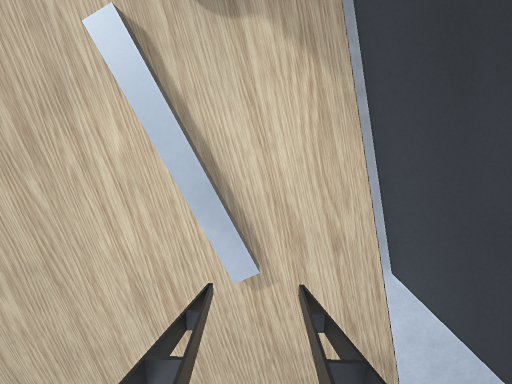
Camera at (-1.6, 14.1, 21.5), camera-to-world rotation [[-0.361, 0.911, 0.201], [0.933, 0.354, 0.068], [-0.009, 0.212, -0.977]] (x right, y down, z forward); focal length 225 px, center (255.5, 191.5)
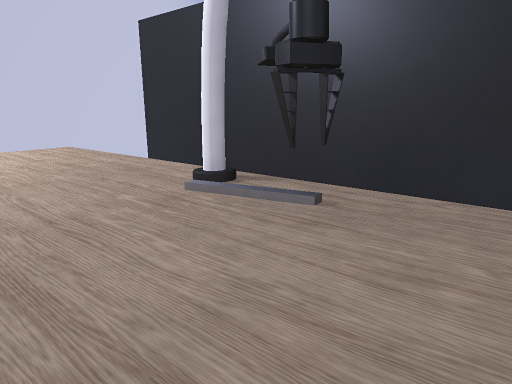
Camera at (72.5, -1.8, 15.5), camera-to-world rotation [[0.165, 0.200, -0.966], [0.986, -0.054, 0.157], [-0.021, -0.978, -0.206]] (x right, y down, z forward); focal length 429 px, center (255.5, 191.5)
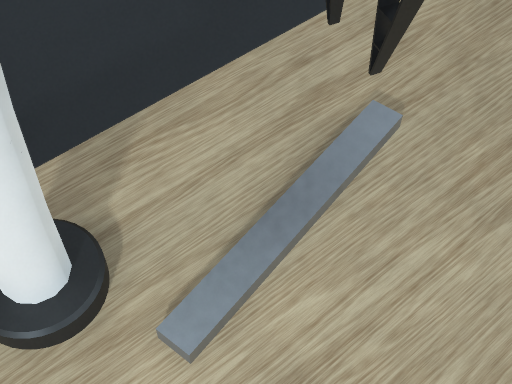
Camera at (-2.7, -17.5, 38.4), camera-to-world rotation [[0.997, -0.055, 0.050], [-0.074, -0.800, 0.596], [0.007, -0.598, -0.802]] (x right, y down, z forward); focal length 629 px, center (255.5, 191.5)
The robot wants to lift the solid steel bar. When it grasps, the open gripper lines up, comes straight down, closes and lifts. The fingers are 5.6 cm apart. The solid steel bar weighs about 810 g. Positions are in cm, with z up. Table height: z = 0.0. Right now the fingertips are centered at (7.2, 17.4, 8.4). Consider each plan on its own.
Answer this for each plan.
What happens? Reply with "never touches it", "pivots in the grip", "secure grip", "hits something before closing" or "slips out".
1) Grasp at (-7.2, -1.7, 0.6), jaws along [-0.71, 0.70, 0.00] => never touches it
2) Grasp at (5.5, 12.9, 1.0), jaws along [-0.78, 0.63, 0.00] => pivots in the grip
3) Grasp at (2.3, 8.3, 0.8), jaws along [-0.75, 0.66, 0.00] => secure grip
